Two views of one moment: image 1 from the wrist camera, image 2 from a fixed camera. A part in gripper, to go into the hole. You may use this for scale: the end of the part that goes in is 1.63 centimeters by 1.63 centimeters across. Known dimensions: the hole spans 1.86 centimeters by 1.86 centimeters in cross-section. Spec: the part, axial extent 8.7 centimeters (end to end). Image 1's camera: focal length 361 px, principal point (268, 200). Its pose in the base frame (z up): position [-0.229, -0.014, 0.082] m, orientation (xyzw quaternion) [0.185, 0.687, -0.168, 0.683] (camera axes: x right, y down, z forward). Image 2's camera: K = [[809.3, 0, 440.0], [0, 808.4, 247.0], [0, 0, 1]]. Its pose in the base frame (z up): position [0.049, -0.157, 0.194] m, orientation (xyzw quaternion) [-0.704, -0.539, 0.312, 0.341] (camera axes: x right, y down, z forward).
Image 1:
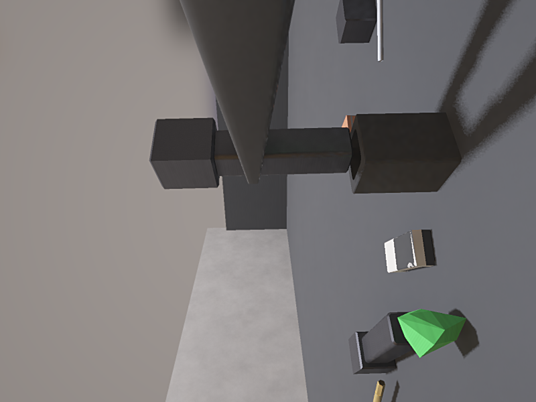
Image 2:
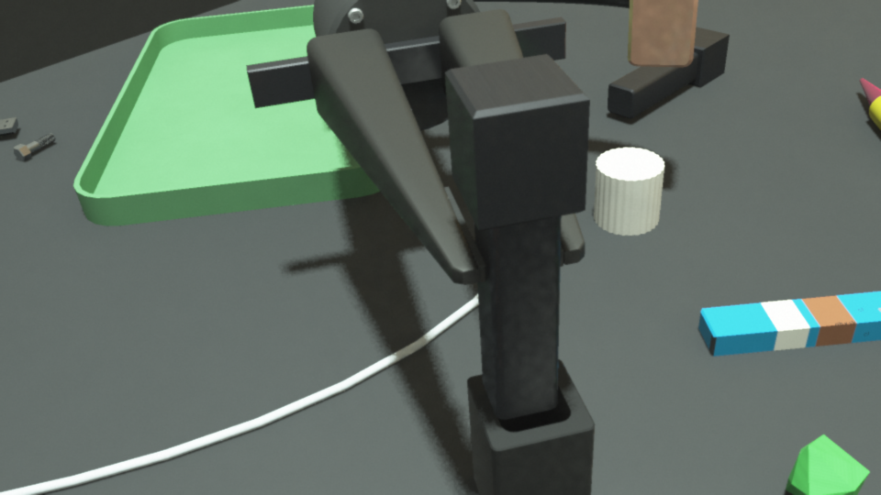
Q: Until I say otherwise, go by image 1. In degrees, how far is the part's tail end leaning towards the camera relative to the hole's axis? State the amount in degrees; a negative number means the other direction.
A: 0
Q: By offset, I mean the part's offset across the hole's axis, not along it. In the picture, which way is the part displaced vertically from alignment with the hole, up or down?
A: Up
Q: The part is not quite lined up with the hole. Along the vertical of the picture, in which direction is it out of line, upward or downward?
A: Upward
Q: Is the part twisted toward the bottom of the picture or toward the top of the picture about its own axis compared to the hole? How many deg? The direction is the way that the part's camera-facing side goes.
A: 0°
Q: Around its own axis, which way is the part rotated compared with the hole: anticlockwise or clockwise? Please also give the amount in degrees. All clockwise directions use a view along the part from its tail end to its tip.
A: 0°
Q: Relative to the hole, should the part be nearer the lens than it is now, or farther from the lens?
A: Nearer
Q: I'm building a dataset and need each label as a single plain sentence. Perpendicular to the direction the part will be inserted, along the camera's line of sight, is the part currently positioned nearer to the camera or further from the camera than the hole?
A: It is positioned further from the camera.
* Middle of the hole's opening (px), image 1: (354, 155)
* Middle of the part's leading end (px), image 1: (348, 150)
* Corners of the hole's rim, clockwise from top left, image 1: (355, 125), (361, 159), (352, 182), (347, 150)
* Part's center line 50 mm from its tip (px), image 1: (239, 153)
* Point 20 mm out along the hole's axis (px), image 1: (310, 155)
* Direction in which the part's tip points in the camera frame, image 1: [1.00, -0.03, 0.01]
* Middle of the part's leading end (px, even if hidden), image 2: (519, 394)
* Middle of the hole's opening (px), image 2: (528, 401)
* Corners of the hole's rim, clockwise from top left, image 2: (484, 384), (550, 369), (575, 418), (504, 435)
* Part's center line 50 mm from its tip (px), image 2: (516, 235)
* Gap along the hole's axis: 2.5 mm
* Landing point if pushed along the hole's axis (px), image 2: (519, 401)
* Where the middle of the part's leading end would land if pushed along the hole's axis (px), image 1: (353, 150)
